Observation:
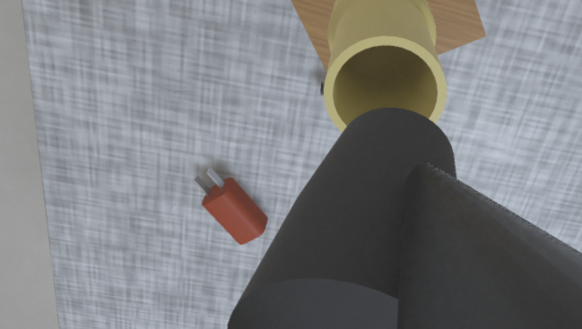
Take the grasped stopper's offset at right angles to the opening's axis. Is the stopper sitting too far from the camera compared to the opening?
No
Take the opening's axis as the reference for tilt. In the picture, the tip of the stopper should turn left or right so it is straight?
left
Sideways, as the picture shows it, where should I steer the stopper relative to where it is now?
Further left
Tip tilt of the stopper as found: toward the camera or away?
As found, the tip is tilted 2° toward the camera.
